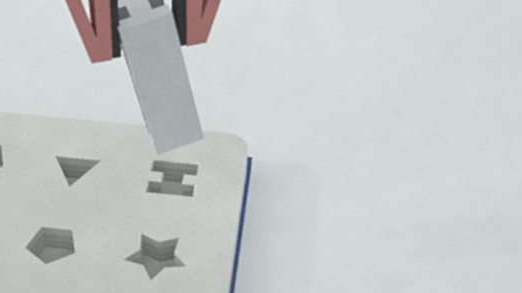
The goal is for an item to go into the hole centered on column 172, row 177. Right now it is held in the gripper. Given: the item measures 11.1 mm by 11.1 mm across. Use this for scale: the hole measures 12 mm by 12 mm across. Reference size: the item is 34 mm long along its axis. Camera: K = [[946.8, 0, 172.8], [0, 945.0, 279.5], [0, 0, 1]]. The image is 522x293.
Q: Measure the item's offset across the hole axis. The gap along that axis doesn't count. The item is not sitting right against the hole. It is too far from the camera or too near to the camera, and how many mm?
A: Too near to the camera, by 13.5 mm.

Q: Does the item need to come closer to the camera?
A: No.

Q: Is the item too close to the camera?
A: Yes.

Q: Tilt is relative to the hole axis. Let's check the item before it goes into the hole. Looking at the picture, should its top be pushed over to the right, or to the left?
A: Right

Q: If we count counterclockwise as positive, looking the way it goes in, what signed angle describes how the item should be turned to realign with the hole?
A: -24°

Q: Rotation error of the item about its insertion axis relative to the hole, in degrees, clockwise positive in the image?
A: -24

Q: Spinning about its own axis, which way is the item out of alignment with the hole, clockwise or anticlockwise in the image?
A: It's out anticlockwise.
